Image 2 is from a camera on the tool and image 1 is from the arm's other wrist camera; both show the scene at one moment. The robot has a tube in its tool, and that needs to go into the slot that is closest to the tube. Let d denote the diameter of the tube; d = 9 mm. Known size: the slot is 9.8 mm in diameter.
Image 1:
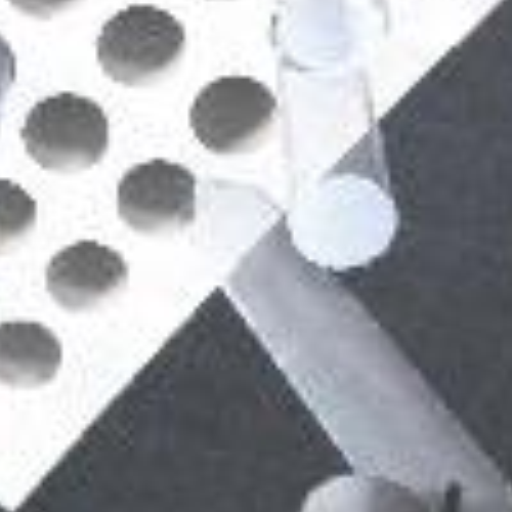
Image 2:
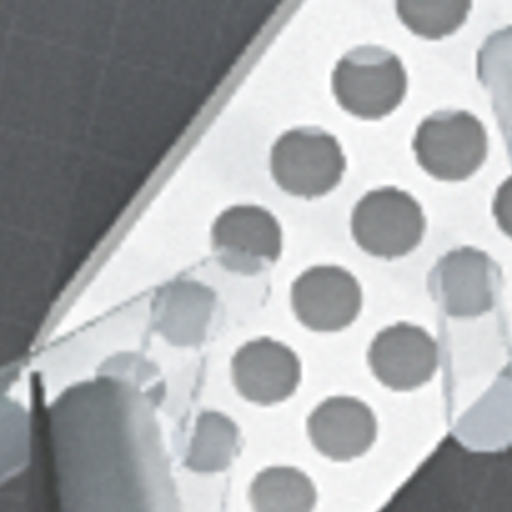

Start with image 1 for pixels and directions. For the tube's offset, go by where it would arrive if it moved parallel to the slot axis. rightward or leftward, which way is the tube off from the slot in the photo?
leftward
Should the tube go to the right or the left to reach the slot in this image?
The right
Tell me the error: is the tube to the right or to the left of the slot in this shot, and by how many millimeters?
To the left, 3.2 millimeters
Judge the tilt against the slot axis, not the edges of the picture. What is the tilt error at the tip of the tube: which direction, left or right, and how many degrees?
Left, 21°
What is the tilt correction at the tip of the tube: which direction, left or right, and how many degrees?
Right, 21°
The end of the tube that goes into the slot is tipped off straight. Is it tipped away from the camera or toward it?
toward
